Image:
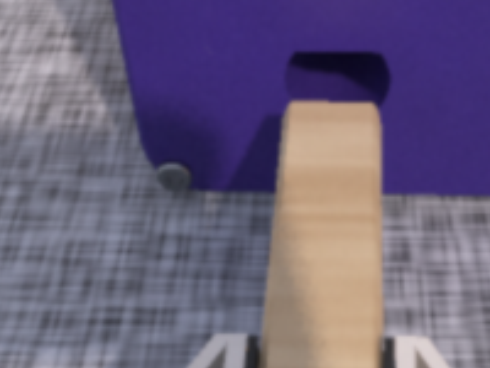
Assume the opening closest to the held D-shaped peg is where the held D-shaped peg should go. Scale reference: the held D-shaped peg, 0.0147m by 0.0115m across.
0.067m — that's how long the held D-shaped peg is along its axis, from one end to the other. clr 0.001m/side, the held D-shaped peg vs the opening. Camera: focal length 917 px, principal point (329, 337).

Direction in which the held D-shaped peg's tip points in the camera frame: [0.03, -0.76, 0.65]
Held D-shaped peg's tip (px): (331, 125)
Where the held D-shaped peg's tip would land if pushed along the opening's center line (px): (333, 84)
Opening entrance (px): (337, 80)
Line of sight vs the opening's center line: 34 deg
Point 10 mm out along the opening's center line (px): (335, 119)
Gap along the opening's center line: 10.6 mm
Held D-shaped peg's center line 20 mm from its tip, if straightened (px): (327, 215)
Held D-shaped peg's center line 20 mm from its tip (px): (327, 215)
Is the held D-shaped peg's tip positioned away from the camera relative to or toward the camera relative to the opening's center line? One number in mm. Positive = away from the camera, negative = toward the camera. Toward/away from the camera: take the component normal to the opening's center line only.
0.7
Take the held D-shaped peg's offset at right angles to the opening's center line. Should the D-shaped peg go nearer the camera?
Yes
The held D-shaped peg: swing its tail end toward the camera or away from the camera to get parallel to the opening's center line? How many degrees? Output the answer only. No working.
0 deg
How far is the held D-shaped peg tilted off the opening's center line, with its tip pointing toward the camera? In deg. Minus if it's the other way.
0
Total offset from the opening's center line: 0.9 mm
